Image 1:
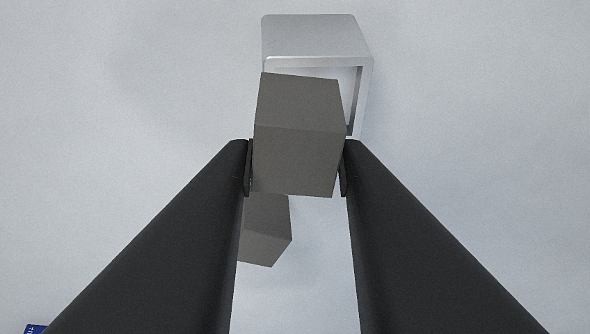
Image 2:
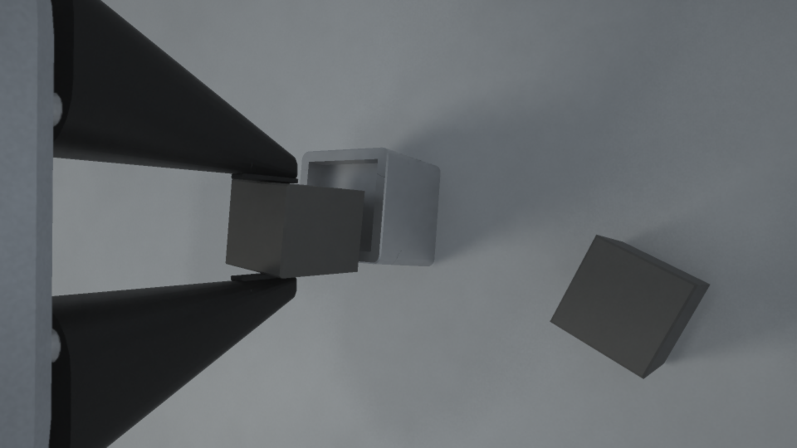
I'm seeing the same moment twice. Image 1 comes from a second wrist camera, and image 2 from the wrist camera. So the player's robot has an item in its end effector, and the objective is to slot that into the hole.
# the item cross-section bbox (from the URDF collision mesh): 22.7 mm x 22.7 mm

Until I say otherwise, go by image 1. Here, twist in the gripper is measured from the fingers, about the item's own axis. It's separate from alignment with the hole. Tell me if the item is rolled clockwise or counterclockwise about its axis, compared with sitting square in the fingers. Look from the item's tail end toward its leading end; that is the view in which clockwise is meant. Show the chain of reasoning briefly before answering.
Across its leading end, its midline runs from [260, 104] to [329, 111]
Square in the fingers, that would run from [260, 108] to [330, 108]
So it's rolled about 6° clockwise
Answer: Clockwise

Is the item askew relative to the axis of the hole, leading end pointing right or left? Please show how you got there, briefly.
Leading end at [295, 108]
20 mm back along its center line: [295, 145]
If it were straight, that would be at [301, 149]
The difference has a component of 4.7 px left
At about 3.63 px/mm, that's 4.7 / 3.63 = 1.3 mm
Its tail end leans asin(1.3 / 20) = 4° that way, so its leading end points right
Answer: Right

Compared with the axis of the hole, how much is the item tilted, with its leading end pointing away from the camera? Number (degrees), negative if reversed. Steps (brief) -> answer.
If it were straight, the item would be seen about 35° from end-on
It's seen about 31° from end-on
Its tail end leans 35 - 31 = 4° toward the camera, so its leading end points away from the camera
Answer: 4

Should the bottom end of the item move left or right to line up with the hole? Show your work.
Leading end at [295, 108], hole at [316, 104]
Gap along the axis ≈ 1.7 mm
Pushed straight in, it lands at [295, 105]
Its miss has a component of 21.0 px left
Scale that way ≈ 3.17 px/mm
Offset = 21.0 / 3.17 = 6.6 mm
Answer: Right

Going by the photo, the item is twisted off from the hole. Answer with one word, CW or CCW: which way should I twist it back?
CCW

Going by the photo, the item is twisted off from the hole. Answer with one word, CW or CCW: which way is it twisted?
CW

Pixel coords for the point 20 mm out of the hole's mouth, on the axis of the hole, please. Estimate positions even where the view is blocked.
[324, 144]

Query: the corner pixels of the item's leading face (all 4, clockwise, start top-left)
[262, 72], [335, 80], [324, 139], [258, 133]

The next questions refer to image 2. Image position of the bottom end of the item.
[333, 226]

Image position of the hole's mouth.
[338, 204]

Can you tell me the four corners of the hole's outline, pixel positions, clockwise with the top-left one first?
[308, 161], [377, 158], [370, 251], [301, 246]

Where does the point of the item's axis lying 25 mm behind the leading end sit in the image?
[264, 226]

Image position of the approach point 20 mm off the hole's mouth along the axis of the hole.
[289, 195]

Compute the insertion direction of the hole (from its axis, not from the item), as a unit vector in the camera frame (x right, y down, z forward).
[0.55, 0.09, 0.83]

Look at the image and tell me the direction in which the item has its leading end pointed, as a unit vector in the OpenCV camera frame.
[0.61, 0.01, 0.79]

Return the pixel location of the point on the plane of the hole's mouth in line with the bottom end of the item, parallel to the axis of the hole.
[337, 227]

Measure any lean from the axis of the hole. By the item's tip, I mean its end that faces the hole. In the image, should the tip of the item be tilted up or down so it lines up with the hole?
down

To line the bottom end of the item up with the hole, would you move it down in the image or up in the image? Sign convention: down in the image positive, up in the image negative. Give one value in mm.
-6.6

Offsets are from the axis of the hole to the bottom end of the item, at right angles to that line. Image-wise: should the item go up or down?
Up
